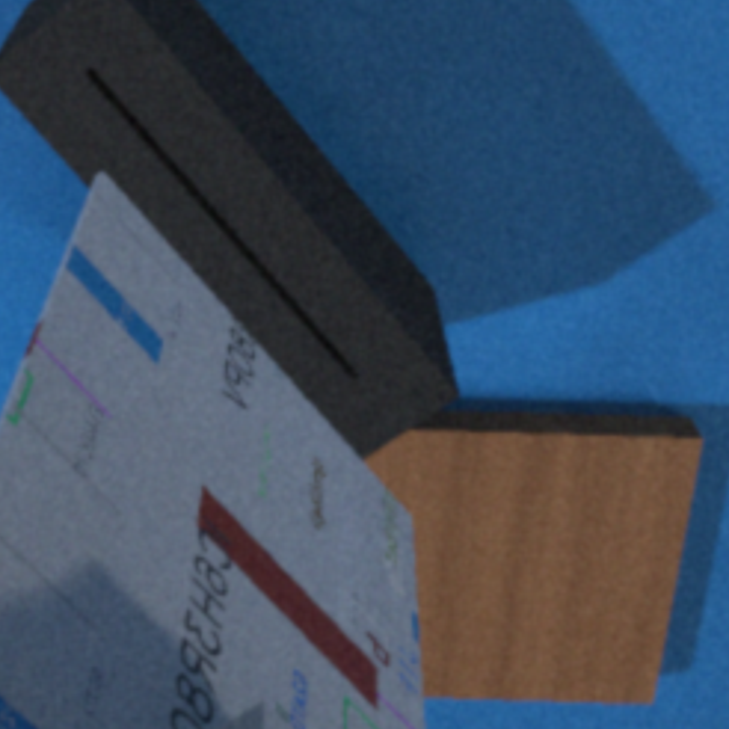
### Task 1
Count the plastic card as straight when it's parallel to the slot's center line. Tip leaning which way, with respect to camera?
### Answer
Toward the camera.

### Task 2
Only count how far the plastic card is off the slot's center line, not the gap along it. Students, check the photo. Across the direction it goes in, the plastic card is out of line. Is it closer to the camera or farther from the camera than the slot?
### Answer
Farther

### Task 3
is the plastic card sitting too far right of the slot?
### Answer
yes

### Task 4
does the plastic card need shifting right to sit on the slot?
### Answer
no

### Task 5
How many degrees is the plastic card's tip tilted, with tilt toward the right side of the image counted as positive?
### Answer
2.7°

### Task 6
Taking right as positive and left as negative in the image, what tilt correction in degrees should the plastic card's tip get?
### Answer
-2.7°

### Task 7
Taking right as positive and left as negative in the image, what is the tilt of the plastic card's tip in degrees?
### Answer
2.7°
